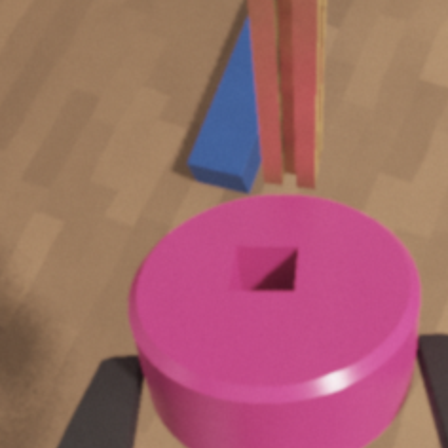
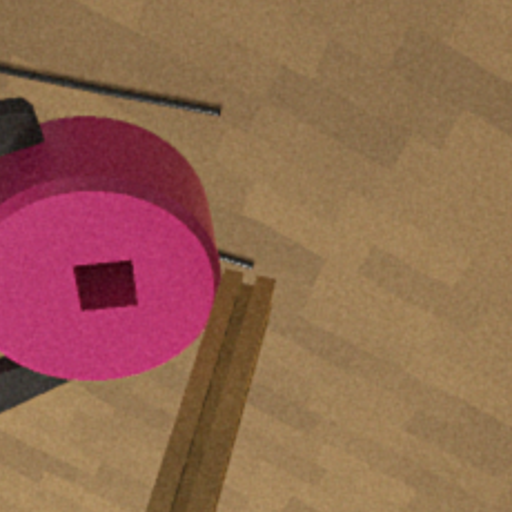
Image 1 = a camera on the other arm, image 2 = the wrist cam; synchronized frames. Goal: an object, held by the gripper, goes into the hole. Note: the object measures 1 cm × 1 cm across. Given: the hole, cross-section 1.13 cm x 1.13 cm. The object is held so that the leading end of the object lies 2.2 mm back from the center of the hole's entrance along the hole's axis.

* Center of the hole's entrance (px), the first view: [264, 268]
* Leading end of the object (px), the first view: [293, 164]
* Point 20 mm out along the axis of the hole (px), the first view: [254, 175]
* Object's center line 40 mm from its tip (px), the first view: [289, 17]
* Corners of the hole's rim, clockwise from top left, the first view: [235, 246], [298, 246], [294, 291], [227, 290]
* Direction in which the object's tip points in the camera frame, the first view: [-0.05, 0.44, 0.90]
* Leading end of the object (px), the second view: [248, 292]
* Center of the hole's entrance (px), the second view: [106, 286]
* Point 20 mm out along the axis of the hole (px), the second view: [111, 359]
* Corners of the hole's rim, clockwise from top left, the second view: [72, 265], [132, 259], [138, 305], [81, 311]
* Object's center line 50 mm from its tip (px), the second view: [185, 501]
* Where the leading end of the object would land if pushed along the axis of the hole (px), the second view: [246, 285]
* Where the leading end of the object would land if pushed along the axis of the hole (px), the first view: [293, 174]
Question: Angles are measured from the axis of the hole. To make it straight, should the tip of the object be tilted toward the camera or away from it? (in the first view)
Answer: The tip should be tilted 20° toward the camera.
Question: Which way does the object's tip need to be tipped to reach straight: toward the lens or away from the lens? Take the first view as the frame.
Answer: Toward the lens, by 20°.
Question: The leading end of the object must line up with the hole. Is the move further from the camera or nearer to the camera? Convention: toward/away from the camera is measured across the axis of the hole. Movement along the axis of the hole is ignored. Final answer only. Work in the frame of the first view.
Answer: Nearer
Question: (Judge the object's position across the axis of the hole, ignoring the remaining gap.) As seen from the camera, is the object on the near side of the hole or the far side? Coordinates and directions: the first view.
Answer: far
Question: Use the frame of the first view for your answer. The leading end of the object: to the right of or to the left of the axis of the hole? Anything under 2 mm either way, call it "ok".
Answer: Right
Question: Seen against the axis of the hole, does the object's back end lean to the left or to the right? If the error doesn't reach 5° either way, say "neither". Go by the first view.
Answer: neither
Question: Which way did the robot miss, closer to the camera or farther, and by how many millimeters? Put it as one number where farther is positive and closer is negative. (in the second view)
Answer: +5 mm
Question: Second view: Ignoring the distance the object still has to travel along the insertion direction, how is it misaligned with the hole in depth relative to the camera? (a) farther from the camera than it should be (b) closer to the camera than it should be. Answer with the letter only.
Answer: a
